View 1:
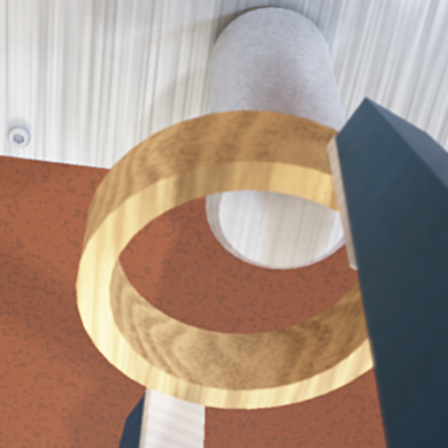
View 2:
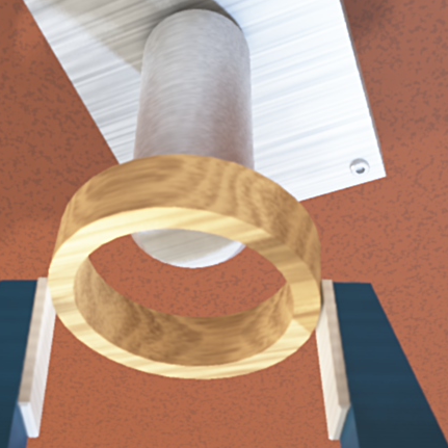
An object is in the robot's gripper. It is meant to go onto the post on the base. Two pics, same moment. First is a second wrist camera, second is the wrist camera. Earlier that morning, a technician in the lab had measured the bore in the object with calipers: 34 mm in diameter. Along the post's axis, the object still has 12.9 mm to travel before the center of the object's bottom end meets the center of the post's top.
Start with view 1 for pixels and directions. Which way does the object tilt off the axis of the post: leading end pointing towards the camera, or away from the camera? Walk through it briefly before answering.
If it were straight, the object would be seen about 35° from end-on
It's seen about 41° from end-on
Its tail end leans 41 - 35 = 6° away from the camera, so its leading end points towards the camera
Final answer: Towards
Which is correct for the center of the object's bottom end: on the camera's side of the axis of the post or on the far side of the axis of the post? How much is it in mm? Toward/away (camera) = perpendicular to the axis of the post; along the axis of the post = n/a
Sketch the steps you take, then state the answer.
View 1: leading end at (244, 245), post at (284, 213)
View 2: leading end at (189, 253), post at (191, 229)
Let g be the gap along the axis, d the offset away from view 1's camera, and s the offset to the right in view 1
s ≈ -5.8 mm
In view 1 it looks 3.6 mm out along the axis: 0.55 g + 0.84 d + 0.03 s = 3.6
In view 2 it looks -0.2 mm across the axis (right is positive): -0.81 d + 0.59 s = -0.2
Solving: g = 12.9 mm, d = -4.0 mm
Final answer: Camera's side, 4.0 mm
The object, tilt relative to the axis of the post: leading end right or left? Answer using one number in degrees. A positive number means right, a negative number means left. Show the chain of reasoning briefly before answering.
Leading end at (244, 245)
10 mm back along its center line: (247, 297)
If it were straight, that would be at (246, 291)
The difference has a component of 0.6 px right
At about 8.13 px/mm, that's 0.6 / 8.13 = 0.1 mm
Its tail end leans asin(0.1 / 10) = 1° that way, so its leading end points left
Final answer: -1
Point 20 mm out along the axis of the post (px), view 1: (293, 299)
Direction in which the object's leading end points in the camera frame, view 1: [-0.02, -0.66, 0.75]
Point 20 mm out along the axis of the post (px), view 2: (188, 315)
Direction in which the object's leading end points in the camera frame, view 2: [0.10, -0.83, 0.54]
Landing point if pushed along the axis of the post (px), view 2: (190, 199)
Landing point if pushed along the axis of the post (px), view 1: (243, 193)
